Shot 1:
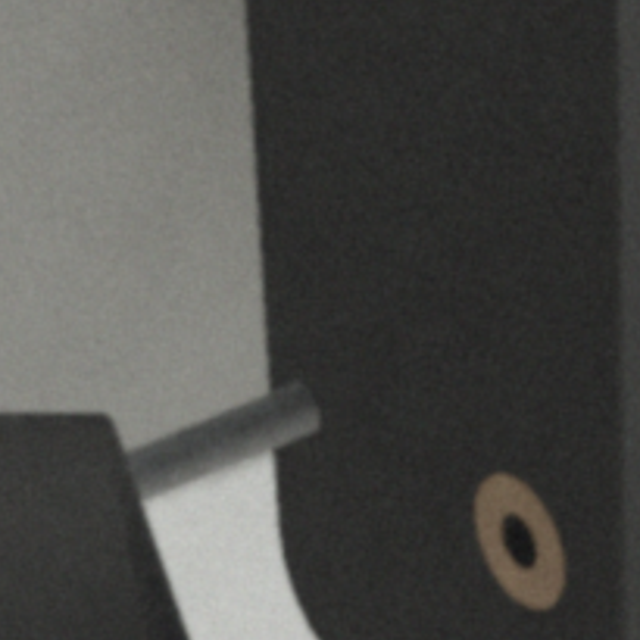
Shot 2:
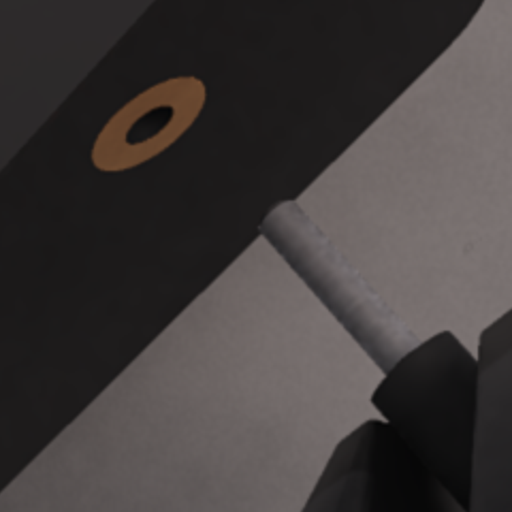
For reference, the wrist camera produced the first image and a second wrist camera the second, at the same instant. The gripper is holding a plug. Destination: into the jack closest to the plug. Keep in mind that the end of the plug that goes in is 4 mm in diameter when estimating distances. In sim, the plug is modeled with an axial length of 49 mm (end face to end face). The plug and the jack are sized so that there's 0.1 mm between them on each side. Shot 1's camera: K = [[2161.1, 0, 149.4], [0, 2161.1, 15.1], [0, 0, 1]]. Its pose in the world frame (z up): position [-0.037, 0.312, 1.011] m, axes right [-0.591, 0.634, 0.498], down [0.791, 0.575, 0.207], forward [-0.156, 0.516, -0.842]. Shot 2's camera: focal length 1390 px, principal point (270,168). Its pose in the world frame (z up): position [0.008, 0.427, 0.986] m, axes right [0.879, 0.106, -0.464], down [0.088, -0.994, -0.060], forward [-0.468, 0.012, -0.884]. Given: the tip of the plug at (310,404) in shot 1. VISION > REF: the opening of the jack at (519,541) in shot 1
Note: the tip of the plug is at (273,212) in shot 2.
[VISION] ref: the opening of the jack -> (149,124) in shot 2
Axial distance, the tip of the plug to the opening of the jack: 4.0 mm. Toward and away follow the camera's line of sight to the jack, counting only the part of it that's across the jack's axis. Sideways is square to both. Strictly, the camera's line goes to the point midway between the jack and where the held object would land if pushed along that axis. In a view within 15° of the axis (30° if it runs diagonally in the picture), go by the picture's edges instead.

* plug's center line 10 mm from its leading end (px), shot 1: (202,448)
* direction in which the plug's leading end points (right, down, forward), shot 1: [0.86, -0.26, 0.44]
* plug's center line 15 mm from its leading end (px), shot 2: (387,340)
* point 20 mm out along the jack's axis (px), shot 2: (310,337)
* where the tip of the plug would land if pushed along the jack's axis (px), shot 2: (246,177)
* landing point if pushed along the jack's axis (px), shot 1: (352,389)
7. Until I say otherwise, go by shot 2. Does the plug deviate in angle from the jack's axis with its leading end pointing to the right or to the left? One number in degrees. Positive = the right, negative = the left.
-3
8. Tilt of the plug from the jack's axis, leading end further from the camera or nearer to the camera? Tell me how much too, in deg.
further, 1 degree
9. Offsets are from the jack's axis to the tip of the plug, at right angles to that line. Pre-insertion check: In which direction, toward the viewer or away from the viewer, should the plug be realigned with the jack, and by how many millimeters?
Toward the viewer, 20.5 mm
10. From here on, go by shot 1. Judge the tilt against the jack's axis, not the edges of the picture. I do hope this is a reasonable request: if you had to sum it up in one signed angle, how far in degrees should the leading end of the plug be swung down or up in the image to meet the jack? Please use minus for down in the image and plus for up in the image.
-3°
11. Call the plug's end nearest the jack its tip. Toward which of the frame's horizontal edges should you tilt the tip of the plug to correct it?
Toward the bottom edge
